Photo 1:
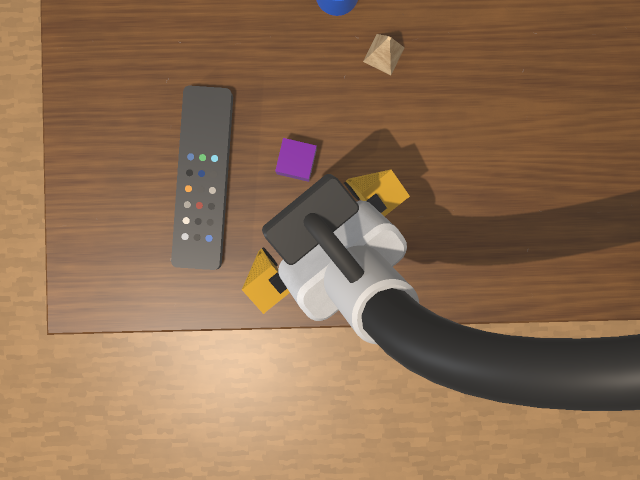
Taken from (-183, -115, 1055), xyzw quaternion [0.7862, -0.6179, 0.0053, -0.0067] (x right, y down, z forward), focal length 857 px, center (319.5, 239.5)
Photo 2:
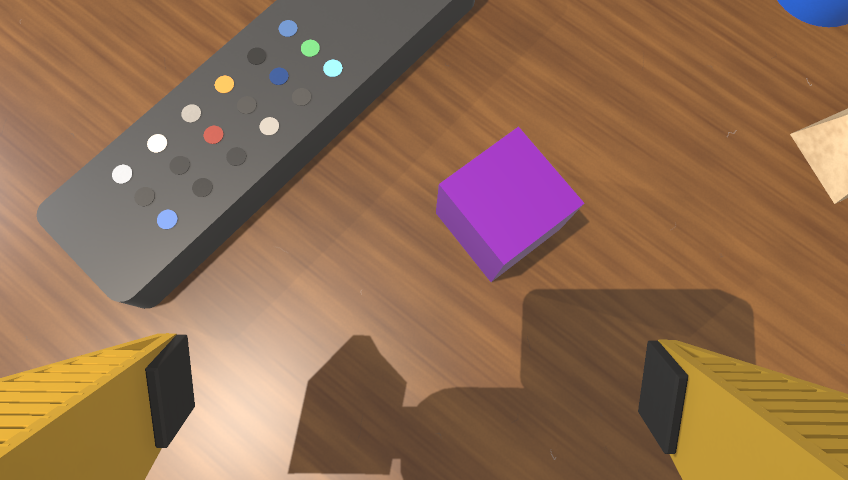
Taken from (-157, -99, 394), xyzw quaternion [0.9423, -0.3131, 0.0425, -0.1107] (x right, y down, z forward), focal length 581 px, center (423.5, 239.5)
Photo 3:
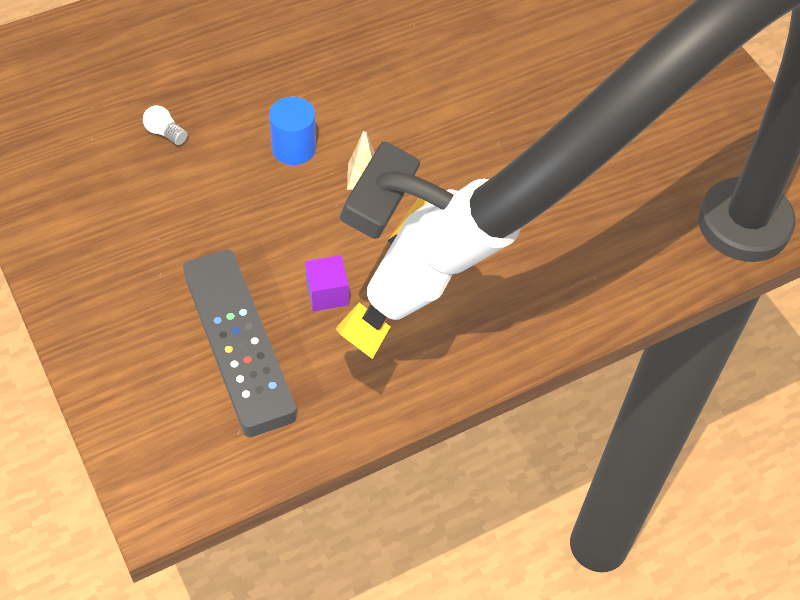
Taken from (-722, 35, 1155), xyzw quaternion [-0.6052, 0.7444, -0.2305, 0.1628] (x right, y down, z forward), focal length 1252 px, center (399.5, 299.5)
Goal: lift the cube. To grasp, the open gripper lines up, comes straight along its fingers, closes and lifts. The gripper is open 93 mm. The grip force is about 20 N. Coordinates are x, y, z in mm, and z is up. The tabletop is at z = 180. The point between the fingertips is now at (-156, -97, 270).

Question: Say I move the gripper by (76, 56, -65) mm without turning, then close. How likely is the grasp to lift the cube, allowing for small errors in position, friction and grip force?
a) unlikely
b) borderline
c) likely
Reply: a

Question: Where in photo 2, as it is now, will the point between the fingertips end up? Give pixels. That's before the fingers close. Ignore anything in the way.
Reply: (496, 113)

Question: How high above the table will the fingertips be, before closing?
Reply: 25 mm

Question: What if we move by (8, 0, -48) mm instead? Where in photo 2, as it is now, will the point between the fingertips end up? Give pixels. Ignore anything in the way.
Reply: (440, 358)

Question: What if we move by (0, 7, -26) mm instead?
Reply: (401, 351)
